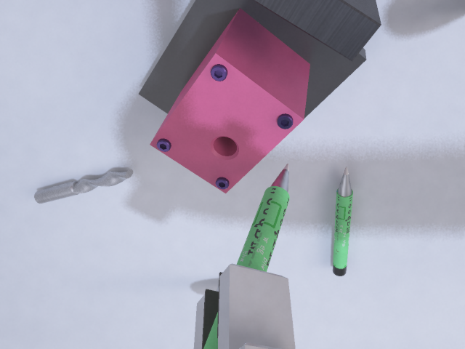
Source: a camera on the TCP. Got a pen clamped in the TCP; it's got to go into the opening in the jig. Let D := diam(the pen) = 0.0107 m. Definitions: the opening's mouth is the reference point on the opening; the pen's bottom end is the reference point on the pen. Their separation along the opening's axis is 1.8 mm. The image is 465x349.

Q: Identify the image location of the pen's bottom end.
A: (288, 164)
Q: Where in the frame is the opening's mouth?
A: (224, 148)
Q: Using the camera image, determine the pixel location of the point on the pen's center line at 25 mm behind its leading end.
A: (274, 202)
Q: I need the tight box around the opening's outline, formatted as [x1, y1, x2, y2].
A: [212, 138, 236, 157]
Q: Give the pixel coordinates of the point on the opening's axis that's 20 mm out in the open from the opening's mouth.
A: (214, 176)
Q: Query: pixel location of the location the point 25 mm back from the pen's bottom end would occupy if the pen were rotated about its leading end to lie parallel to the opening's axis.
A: (282, 202)
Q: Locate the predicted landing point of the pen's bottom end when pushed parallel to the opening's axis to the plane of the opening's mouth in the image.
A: (288, 161)
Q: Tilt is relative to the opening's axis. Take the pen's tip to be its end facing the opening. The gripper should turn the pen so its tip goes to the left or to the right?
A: So the tip goes to the left.
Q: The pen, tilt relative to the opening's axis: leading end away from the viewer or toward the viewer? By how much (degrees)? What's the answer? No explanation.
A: 2° toward
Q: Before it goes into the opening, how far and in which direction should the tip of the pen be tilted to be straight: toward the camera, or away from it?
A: 2° away from the camera
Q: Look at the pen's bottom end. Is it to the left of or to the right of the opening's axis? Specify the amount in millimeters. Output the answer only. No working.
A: 30 mm right
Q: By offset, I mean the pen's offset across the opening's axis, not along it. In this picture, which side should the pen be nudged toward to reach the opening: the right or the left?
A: It should be nudged toward the left.
